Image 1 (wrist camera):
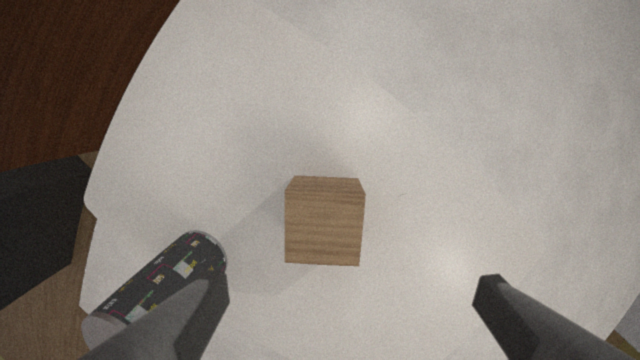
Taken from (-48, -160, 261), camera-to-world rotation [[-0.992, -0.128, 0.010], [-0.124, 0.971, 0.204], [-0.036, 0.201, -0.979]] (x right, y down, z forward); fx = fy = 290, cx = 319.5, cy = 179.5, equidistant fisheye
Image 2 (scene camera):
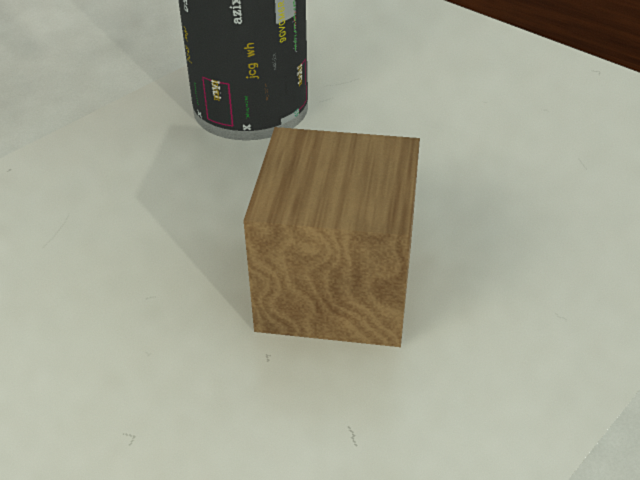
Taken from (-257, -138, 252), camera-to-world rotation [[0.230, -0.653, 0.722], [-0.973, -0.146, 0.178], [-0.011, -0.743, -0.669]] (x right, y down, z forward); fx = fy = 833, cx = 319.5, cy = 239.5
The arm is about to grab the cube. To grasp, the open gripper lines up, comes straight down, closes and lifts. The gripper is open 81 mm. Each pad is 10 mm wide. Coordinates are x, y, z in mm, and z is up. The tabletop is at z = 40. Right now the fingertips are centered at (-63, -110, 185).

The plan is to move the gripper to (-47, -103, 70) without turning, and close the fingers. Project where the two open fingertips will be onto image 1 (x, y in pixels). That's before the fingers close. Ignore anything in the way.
(261, 202) and (377, 207)

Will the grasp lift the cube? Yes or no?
Yes

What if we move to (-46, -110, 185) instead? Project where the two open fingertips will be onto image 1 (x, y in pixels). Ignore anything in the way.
(182, 277) and (431, 290)

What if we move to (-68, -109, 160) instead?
(261, 258) and (459, 260)

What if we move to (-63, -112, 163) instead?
(246, 253) and (453, 257)

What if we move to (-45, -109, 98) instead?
(248, 206) and (383, 211)

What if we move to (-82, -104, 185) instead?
(286, 313) and (510, 304)

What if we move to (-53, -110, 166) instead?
(220, 256) and (431, 263)

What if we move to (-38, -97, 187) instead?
(162, 303) and (398, 323)
